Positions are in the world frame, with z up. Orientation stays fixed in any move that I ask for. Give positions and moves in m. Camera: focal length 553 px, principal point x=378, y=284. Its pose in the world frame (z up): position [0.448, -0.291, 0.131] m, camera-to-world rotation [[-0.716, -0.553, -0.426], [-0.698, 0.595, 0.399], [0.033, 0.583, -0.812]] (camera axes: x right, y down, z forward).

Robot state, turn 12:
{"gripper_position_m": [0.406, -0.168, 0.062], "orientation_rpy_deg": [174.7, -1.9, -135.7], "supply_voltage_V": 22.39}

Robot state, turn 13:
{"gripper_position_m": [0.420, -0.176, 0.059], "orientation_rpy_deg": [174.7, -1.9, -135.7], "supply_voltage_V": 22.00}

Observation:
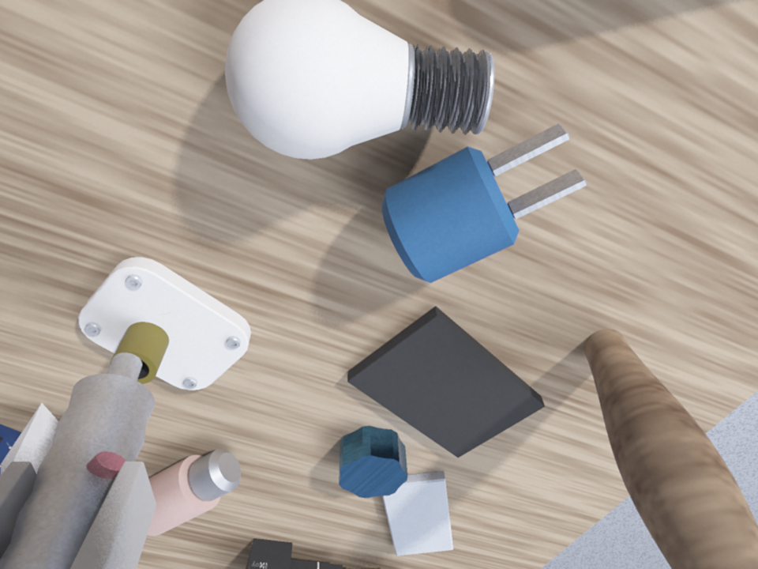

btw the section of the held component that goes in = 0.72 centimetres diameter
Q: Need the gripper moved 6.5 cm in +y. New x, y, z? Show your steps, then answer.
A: Now at [0.420, -0.176, 0.059]
Move by [0.000, 0.065, 0.000]
x: 0.420 + 0.000 = 0.420
y: -0.176 + 0.065 = -0.111
z: 0.059 + 0.000 = 0.059
Final answer: [0.420, -0.111, 0.059]

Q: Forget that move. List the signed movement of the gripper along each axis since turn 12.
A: [0.014, -0.008, -0.003]

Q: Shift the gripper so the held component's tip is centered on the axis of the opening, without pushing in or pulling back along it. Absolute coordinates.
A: [0.416, -0.168, 0.059]
